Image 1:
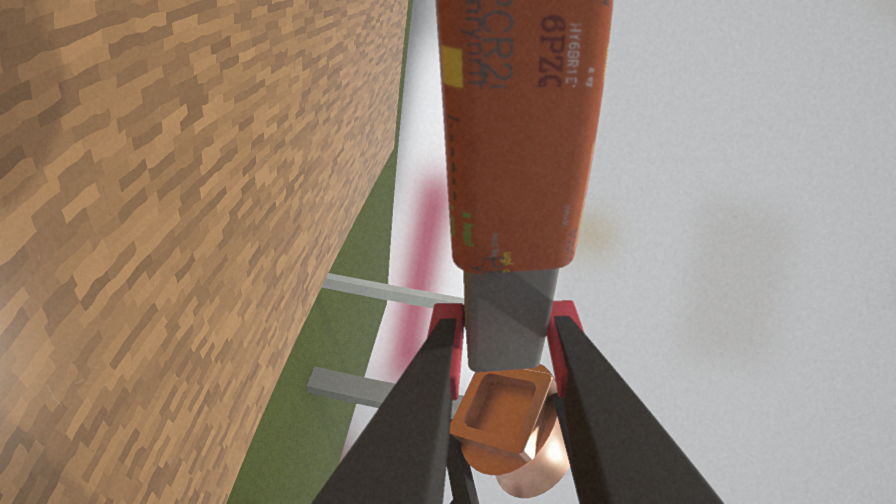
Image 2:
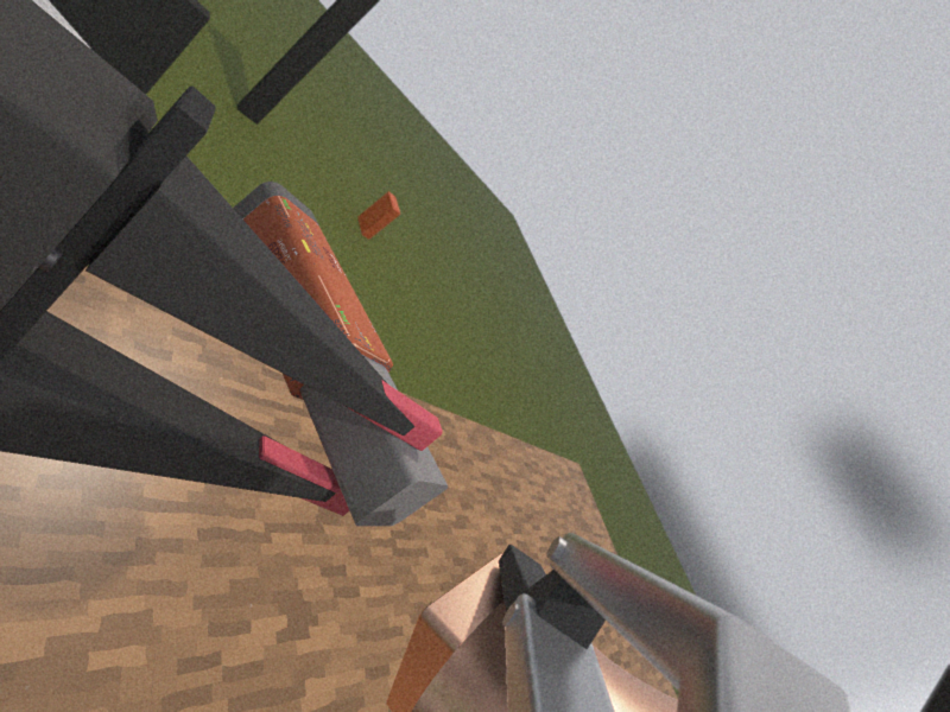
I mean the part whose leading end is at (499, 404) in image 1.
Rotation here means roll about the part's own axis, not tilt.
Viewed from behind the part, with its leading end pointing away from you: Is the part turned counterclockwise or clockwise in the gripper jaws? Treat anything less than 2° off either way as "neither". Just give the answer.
counterclockwise
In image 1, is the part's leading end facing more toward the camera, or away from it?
toward
